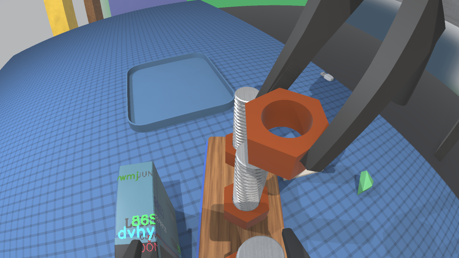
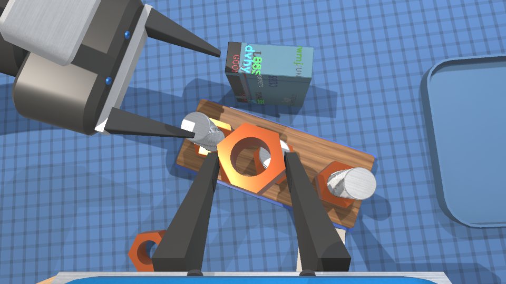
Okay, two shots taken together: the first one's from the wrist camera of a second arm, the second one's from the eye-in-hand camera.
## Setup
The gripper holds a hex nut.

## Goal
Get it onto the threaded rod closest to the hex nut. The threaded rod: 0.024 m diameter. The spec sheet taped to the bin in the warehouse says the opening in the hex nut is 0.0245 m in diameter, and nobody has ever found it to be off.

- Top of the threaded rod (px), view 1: (254, 153)
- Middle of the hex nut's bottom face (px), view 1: (283, 143)
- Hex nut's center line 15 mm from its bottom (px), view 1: (286, 125)
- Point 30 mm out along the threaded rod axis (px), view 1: (259, 117)
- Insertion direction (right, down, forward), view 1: [-0.02, 0.71, 0.70]
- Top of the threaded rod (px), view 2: (274, 153)
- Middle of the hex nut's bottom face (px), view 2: (254, 163)
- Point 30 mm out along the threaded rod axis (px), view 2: (274, 148)
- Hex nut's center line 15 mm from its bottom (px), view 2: (251, 158)
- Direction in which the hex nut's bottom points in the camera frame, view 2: [0.11, 0.28, 0.95]
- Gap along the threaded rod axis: 20 mm
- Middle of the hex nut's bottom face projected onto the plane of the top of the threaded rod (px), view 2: (256, 165)
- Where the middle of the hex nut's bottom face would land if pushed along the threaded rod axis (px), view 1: (276, 166)

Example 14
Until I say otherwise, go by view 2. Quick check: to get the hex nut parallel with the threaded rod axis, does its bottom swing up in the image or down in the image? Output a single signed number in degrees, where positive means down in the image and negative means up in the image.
-7

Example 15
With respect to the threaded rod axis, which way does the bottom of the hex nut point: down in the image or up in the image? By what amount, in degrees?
7° down

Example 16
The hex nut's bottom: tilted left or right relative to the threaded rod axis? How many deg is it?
2° right

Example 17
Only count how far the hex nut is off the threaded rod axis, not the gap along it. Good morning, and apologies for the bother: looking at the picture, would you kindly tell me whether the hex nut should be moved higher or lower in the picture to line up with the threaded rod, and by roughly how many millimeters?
Higher, by 9 mm
